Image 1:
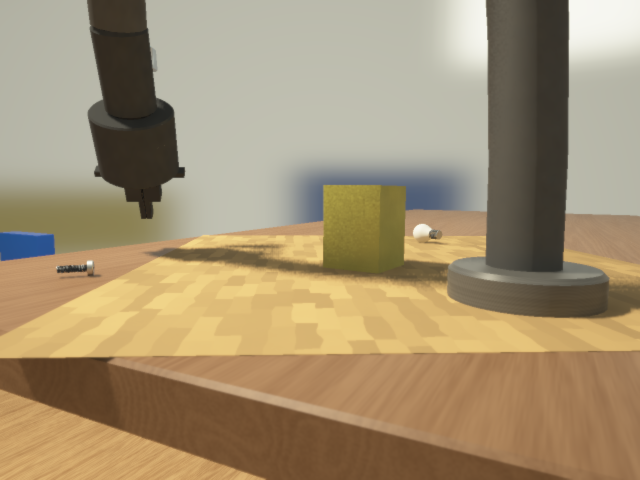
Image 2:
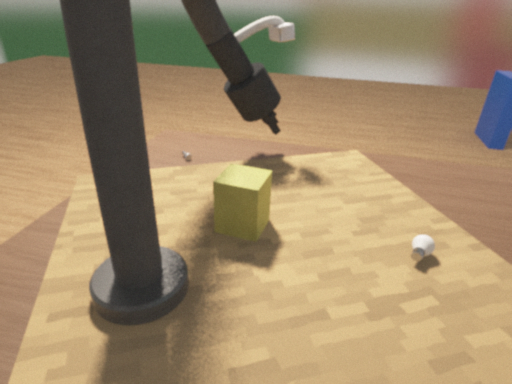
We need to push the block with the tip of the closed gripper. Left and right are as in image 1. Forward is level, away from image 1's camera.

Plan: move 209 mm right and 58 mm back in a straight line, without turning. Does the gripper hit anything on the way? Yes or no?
Yes
